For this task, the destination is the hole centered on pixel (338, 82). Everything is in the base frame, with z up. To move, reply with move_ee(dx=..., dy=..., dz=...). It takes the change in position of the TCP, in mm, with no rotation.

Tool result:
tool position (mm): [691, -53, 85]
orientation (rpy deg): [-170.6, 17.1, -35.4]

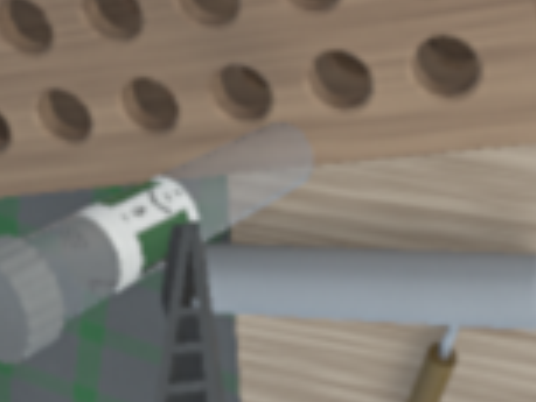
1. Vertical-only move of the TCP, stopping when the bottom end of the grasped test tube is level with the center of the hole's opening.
move_ee(dx=0, dy=0, dz=-20)
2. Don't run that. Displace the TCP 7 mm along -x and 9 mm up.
move_ee(dx=-7, dy=0, dz=9)
